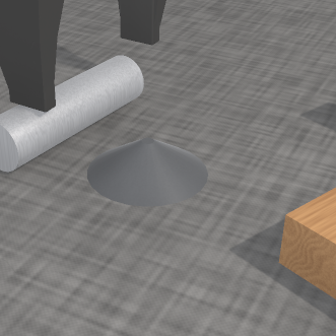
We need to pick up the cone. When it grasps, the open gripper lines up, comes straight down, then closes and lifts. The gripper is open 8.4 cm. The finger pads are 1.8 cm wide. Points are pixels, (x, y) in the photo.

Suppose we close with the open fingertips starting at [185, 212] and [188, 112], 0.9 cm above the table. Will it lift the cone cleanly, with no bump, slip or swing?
No
